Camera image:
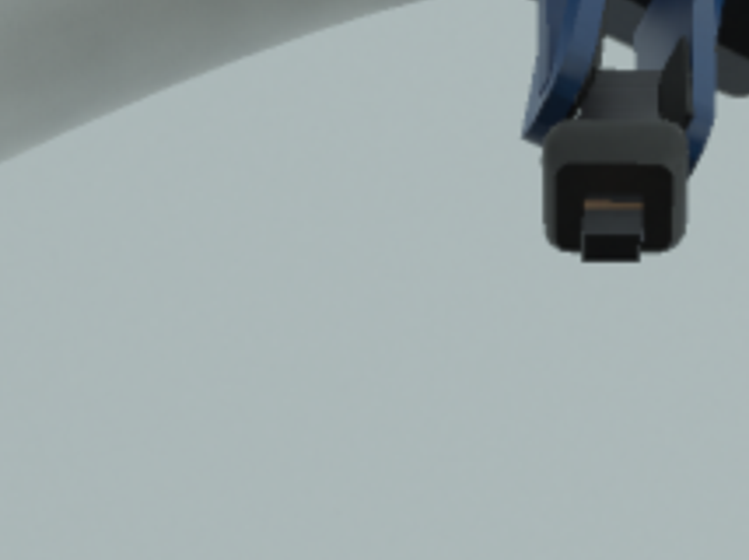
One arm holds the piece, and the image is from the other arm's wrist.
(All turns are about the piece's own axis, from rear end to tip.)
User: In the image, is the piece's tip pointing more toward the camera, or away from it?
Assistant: Toward
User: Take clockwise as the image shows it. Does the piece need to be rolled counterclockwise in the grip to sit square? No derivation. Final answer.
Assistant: No
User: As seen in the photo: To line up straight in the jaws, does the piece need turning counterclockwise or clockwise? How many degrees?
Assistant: Clockwise, 27 degrees
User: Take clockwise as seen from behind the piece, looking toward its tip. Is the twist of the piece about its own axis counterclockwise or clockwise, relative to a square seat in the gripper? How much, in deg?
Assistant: Clockwise, 27 degrees
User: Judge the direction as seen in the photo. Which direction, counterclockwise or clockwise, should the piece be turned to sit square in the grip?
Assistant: Clockwise
